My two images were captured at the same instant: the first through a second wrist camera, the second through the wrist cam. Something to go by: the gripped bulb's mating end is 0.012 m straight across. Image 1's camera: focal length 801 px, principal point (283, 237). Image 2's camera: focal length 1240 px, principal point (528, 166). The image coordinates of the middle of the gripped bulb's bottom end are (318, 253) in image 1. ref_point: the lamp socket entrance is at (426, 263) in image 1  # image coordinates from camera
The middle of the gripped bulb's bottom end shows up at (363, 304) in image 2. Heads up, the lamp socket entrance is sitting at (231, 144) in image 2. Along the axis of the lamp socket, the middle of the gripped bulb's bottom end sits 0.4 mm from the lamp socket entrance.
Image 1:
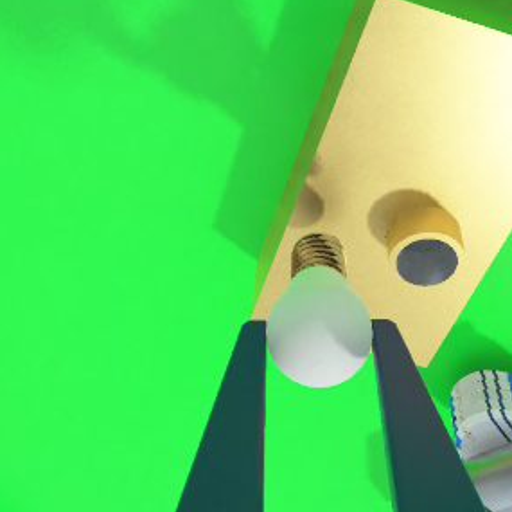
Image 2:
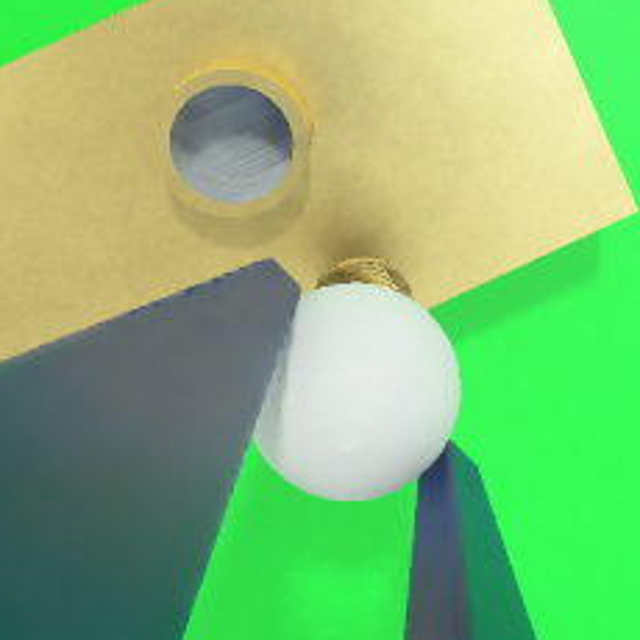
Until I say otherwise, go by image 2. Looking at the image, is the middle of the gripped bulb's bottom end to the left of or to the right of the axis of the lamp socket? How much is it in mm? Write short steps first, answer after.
Leading end at (363, 304), lamp socket at (231, 144)
Gap along the axis ≈ 0.4 mm
Pushed straight in, it lands at (363, 303)
Its miss has a component of 160.9 px to the right
Scale that way ≈ 9.03 px/mm
Offset = 160.9 / 9.03 = 17.8 mm
Final answer: right, 17.8 mm
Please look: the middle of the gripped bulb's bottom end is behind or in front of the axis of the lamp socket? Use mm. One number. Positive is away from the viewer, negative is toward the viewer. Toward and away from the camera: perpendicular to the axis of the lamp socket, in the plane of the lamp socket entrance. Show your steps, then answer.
Image 2: leading end at (363, 304), lamp socket at (231, 144)
Image 1: leading end at (318, 253), lamp socket at (426, 263)
Let g be the gap along the axis, d the offset away from image 2's camera, and s the offset to the right in image 2
s ≈ 17.8 mm
In image 2 it looks 9.5 mm out along the axis: 0.22 g + 0.93 d - 0.28 s = 9.5
In image 1 it looks -5.0 mm out along the axis: 0.65 g - 0.7 d + 0.31 s = -5.0
Solving: g = 0.5 mm, d = 15.5 mm
Final answer: 15.5
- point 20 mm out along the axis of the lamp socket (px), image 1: (435, 328)
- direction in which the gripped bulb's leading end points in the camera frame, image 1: [0.03, -0.59, 0.80]
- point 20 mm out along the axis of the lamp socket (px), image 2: (209, 186)
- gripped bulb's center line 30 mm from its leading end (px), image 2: (350, 412)
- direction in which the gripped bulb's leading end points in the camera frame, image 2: [-0.09, -0.22, 0.97]
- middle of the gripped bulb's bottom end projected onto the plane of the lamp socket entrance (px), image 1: (318, 252)
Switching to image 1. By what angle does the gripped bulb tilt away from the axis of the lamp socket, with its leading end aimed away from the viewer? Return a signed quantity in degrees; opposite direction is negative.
1
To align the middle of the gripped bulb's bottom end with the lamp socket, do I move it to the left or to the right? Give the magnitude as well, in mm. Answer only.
right, 23.1 mm
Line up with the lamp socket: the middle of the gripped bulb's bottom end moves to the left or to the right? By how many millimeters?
right, 23.1 mm
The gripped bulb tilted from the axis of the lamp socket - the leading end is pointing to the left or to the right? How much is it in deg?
left, 1 degree
